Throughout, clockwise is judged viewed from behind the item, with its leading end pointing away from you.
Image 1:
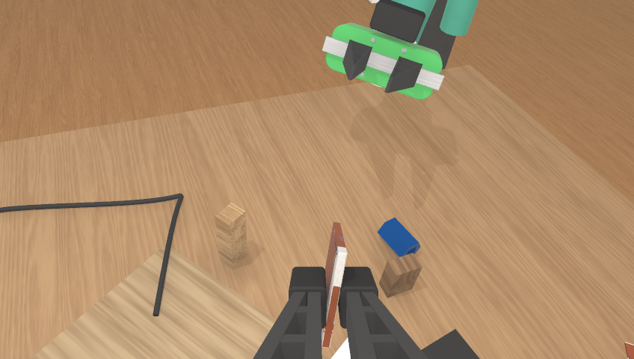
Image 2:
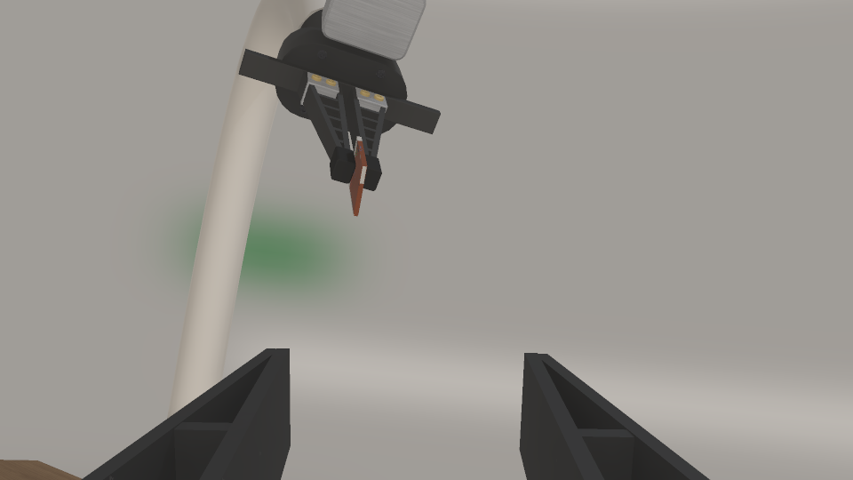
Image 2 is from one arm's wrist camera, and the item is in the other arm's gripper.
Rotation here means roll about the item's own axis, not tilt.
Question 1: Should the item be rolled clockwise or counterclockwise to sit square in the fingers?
Counterclockwise
